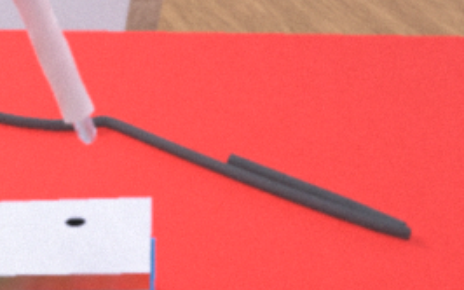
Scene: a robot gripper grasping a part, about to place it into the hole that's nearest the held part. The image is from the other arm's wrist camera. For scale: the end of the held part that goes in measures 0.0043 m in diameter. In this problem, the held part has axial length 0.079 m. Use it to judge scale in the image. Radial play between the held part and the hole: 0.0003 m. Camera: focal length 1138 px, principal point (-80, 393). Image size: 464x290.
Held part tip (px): (90, 141)
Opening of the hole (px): (75, 222)
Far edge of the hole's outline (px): (75, 217)
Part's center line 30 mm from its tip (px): (42, 26)
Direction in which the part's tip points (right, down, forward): [0.44, 0.77, 0.47]
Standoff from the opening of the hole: 18 mm
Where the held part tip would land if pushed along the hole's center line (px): (92, 208)

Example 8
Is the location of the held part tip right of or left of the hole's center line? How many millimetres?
Right, 4 mm

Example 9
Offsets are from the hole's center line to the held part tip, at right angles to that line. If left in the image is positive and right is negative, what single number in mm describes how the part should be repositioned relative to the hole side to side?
+4 mm

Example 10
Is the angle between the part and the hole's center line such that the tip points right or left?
Right

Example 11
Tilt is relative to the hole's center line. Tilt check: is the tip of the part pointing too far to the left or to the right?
right

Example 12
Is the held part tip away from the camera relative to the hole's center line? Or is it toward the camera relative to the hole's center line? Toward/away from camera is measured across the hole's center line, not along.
Away

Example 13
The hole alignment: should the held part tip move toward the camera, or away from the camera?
Toward
